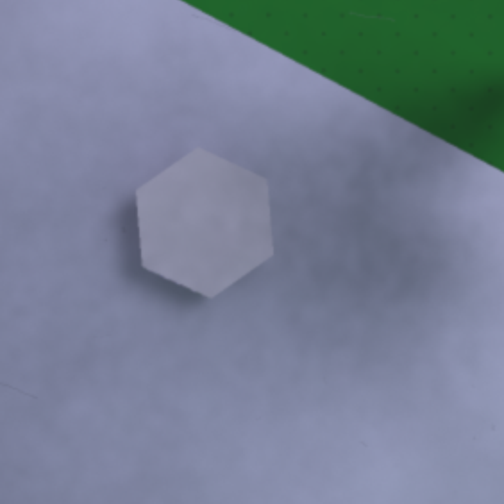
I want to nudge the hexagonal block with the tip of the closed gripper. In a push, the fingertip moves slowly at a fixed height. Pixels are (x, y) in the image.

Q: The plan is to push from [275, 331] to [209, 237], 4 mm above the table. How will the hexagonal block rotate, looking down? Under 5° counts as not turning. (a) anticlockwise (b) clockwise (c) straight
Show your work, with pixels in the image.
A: In the image, it goes mostly up.
The center of mass is at [203, 224].
The push's line passes through the center of mass.
Pushing up, through the center of mass, slides it with almost no turn.
Answer: c
